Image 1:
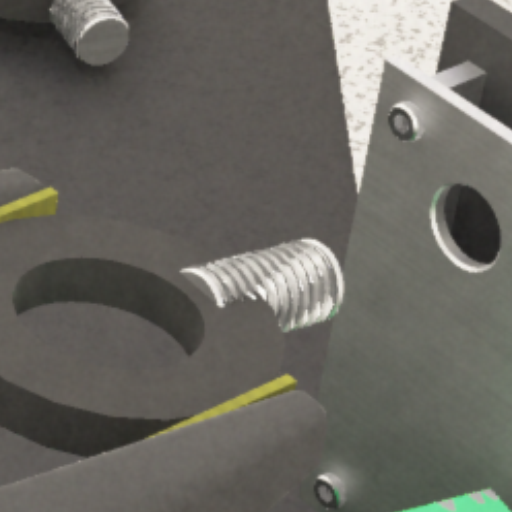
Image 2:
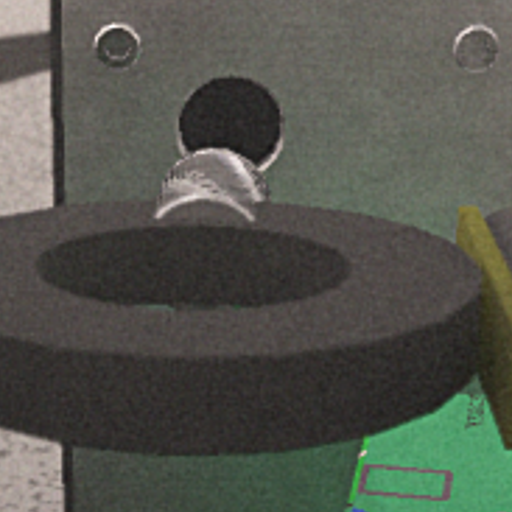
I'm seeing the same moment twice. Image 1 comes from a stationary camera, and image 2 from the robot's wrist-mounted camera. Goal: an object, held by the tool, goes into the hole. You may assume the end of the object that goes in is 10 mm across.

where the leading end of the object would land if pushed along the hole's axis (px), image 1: (454,218)
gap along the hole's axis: 22 mm
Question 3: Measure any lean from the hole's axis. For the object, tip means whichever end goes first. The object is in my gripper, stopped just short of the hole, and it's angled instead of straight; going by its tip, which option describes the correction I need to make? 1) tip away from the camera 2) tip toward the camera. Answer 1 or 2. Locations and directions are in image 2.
2
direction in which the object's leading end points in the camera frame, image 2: [0.05, -0.12, 0.99]
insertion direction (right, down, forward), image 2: [-0.01, -0.24, 0.97]
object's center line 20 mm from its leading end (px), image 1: (178,315)
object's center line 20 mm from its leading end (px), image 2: (202,265)
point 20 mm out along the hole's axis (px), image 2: (235,196)
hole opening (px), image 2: (230,128)
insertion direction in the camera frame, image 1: [0.83, -0.34, 0.44]
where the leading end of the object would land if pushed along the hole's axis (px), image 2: (212,127)
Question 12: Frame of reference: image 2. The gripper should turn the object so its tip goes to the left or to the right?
So the tip goes to the left.
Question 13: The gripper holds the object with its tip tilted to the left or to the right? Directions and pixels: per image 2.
The tip is tilted to the right.
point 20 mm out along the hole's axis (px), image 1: (339,282)
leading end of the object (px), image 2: (215,203)
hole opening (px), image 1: (465,227)
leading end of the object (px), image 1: (315,279)
